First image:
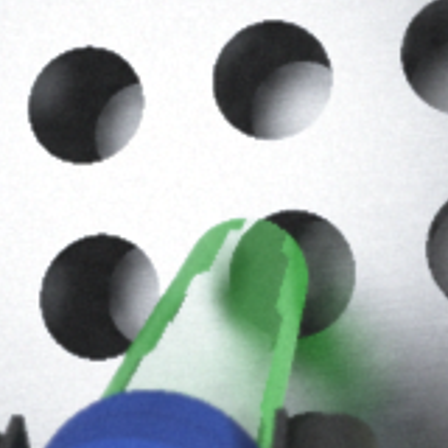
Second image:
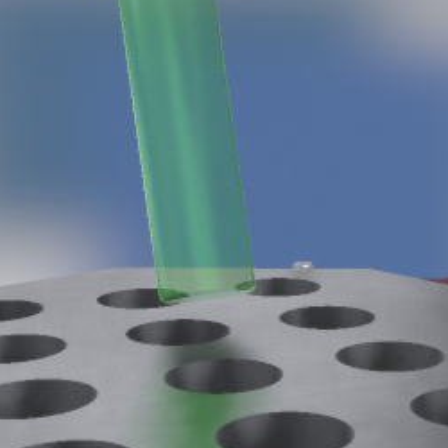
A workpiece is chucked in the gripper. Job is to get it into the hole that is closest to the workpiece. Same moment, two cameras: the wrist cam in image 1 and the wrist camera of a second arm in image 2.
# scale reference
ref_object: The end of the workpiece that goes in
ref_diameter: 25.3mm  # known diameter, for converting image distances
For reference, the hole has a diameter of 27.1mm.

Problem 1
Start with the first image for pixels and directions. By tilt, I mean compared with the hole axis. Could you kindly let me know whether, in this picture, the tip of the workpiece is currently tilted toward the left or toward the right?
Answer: The tip is tilted toward the left.
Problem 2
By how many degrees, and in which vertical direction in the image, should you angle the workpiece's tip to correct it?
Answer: 18° down
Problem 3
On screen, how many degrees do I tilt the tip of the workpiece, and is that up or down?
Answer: 18°, down
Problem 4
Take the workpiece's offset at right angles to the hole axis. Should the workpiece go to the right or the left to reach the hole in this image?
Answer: The right
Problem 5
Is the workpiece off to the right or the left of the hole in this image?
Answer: The left
